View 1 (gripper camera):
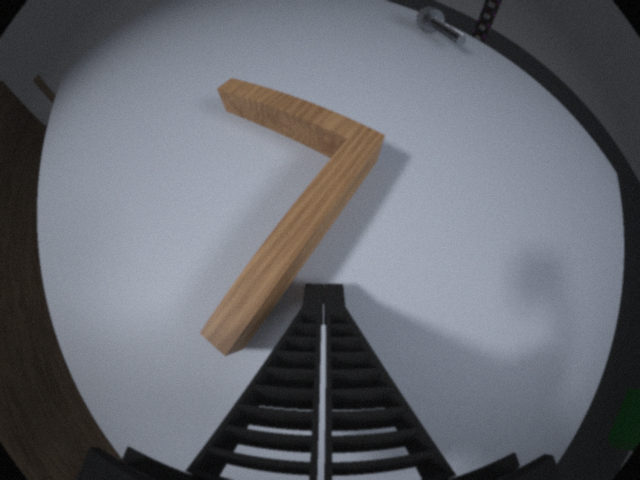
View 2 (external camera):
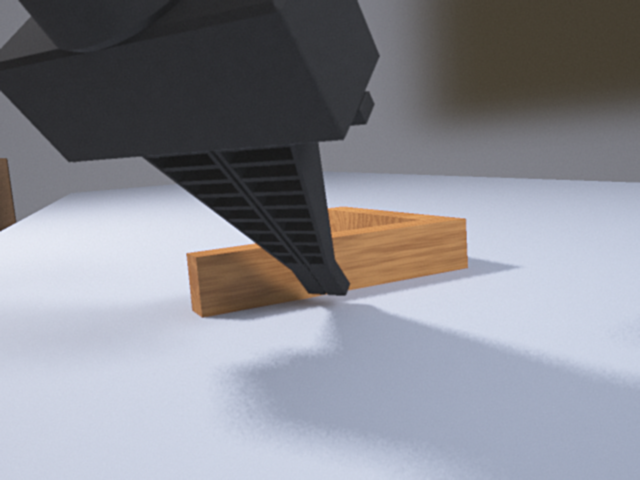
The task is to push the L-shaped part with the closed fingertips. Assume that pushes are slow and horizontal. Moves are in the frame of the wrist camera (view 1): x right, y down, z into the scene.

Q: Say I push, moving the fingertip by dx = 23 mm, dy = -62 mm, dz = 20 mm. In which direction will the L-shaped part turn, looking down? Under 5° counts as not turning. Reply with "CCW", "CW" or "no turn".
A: no turn

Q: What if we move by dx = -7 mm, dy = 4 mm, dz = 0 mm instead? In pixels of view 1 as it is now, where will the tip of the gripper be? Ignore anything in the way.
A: (309, 296)

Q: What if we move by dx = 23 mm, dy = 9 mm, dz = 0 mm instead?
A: (367, 303)

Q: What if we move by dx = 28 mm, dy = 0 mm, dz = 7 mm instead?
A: (374, 285)
